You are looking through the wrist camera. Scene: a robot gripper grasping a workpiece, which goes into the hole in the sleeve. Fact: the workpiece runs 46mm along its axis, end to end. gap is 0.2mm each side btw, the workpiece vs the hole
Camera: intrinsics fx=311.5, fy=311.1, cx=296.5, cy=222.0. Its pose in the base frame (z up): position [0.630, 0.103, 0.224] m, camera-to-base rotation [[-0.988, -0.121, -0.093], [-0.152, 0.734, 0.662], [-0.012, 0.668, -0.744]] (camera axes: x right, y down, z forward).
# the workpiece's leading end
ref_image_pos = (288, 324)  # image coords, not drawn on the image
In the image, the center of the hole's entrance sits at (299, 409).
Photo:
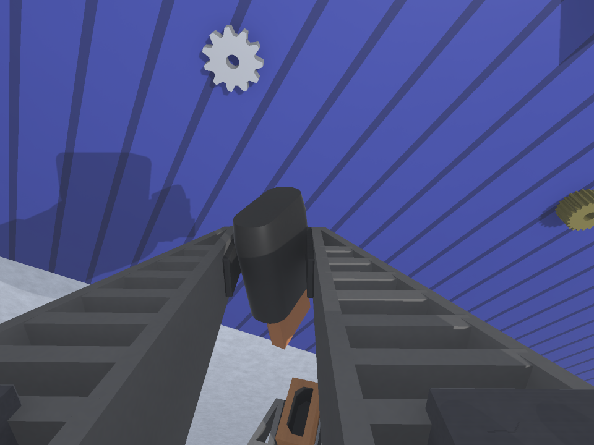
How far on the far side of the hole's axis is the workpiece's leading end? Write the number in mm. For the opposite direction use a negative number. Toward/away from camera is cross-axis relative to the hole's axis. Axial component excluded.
4.4
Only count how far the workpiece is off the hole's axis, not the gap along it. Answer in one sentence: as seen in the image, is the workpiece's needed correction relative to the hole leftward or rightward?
Its needed correction is leftward.
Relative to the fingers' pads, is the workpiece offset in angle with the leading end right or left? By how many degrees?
right, 6 degrees
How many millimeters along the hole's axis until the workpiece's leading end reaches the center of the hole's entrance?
51.6 mm
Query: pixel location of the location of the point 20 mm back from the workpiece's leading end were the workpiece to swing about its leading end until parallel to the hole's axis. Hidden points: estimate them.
(280, 283)
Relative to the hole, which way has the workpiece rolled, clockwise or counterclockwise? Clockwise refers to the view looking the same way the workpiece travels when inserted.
clockwise
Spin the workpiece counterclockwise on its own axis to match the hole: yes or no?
yes
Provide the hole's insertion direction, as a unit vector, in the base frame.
[-0.26, 0.96, 0.10]
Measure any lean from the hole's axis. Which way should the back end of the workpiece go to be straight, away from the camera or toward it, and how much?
Toward the camera, 5 degrees.
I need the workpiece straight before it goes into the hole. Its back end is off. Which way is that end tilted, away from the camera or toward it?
Away from the camera.
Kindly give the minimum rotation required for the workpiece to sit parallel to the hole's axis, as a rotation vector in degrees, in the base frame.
[-5, -1, 0]
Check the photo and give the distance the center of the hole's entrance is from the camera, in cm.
15.3 cm
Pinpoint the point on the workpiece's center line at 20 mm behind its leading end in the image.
(281, 278)
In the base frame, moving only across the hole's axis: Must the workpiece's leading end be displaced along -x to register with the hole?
no
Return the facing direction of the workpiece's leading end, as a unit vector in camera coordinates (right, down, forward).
[0.10, 0.86, 0.50]
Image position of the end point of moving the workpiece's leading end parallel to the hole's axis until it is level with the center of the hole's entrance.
(303, 397)
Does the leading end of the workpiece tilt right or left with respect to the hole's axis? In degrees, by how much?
left, 1 degree
